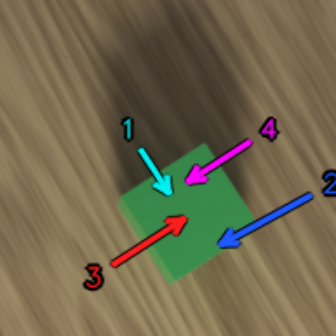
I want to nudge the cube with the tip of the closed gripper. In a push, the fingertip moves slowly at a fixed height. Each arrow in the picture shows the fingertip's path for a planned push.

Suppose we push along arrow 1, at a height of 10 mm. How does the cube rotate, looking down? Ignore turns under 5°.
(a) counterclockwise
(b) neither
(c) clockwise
b

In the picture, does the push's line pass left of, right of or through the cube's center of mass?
Through it

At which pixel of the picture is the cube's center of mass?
(186, 216)

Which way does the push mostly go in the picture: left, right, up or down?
down

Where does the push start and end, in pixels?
From (141, 150) to (168, 192)
